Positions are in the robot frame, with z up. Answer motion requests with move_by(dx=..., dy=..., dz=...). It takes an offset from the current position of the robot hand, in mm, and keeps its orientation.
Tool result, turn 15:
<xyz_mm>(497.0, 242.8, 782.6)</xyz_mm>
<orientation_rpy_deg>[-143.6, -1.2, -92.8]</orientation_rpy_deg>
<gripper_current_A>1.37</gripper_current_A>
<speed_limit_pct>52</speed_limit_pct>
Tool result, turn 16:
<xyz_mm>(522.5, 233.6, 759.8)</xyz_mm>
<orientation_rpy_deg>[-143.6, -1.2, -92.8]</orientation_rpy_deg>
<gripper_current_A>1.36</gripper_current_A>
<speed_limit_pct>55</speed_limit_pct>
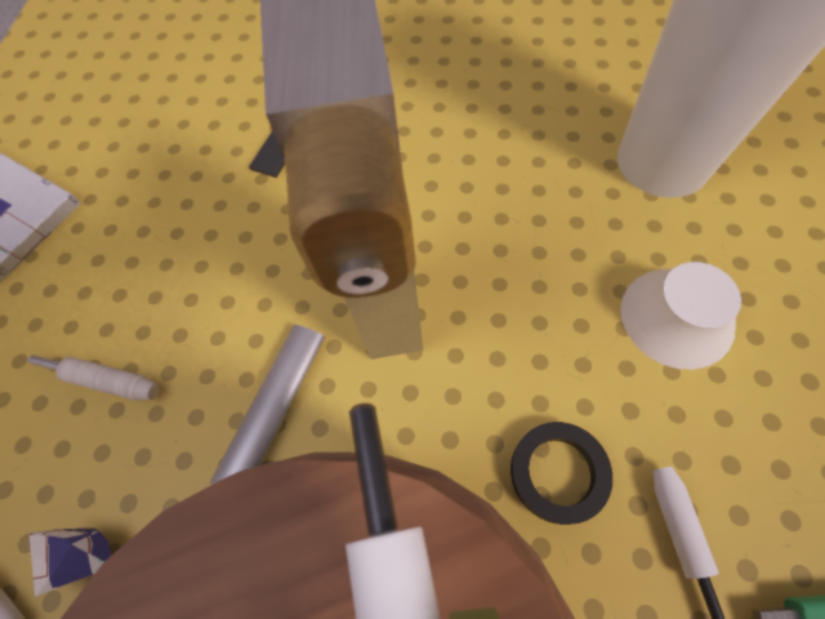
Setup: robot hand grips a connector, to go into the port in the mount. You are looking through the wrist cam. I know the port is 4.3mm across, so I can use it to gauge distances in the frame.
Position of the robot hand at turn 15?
(497.0, 242.8, 782.6)
